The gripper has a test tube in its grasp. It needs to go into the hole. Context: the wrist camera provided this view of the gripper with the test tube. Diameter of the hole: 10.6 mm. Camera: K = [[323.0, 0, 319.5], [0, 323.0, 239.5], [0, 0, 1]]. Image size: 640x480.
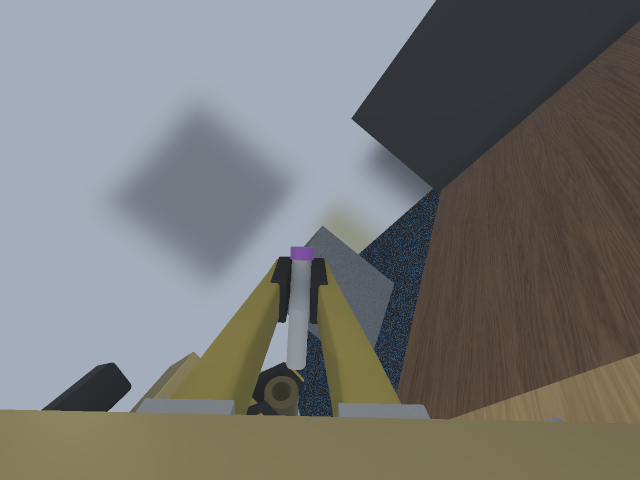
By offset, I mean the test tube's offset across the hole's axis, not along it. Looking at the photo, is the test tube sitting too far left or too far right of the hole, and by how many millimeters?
Too far right, 7 mm
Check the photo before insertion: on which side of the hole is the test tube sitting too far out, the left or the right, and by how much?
The right, 7 mm
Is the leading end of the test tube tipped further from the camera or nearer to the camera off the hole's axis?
Nearer
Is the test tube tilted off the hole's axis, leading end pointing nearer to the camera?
Yes
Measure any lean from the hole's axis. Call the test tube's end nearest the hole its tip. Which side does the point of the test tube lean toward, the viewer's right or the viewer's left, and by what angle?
The viewer's left, 3°
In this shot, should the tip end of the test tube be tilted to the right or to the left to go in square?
It should be tilted to the right.
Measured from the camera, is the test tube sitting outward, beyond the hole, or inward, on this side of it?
Outward
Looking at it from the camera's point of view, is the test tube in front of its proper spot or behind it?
behind
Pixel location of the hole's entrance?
(281, 391)
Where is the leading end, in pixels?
(295, 366)
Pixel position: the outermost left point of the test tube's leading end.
(287, 366)
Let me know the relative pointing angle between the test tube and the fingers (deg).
102
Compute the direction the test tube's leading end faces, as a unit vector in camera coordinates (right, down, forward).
[-0.06, 1.00, 0.02]
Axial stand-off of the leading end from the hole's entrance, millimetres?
15 mm
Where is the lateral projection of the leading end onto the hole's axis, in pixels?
(281, 374)
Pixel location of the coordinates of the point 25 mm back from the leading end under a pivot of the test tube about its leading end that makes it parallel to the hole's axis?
(296, 335)
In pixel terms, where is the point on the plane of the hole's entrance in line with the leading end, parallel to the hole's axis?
(295, 382)
